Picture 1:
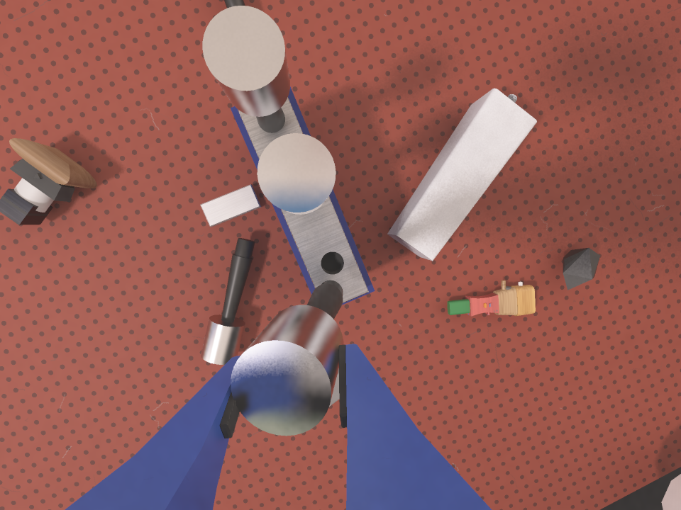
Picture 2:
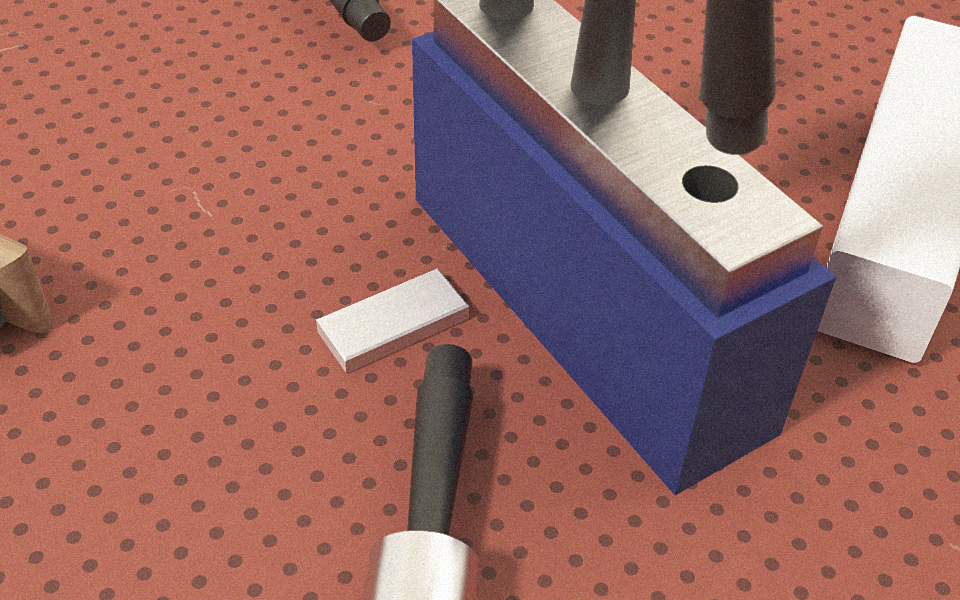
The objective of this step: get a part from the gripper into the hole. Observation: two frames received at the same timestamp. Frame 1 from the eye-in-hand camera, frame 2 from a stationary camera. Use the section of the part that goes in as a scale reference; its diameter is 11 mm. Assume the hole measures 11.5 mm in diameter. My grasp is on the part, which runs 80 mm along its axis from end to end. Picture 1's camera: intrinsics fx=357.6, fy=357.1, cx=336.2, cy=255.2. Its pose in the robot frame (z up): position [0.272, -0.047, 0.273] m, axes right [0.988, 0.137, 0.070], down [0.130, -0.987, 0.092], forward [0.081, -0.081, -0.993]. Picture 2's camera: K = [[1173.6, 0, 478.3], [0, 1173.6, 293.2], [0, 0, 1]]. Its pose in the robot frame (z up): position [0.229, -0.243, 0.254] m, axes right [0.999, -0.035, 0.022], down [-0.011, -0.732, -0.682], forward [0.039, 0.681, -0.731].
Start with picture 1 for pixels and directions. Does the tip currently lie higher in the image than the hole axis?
no

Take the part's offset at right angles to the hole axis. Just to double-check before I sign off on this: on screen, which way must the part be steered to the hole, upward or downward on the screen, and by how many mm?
Upward, 10 mm

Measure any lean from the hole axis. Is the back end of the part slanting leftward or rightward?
It slants leftward.

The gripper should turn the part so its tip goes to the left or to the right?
So the tip goes to the left.

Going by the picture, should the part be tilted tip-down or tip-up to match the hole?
tip-down

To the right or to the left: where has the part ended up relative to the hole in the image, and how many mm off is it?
To the left, 2 mm

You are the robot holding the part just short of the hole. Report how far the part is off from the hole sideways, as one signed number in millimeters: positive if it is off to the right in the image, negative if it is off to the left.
-2 mm
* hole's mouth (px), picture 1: (332, 263)
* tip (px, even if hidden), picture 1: (330, 292)
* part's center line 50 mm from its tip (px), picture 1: (307, 336)
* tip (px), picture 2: (736, 134)
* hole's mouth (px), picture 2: (710, 183)
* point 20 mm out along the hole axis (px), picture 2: (727, 105)
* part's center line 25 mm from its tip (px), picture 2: (739, 30)
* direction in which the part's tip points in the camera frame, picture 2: [0.16, 0.59, 0.80]
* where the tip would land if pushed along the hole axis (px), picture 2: (716, 219)
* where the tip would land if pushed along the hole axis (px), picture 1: (328, 283)

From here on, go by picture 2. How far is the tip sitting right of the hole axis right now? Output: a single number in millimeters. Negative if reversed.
3

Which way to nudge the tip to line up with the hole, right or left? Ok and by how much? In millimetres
left, 3 mm
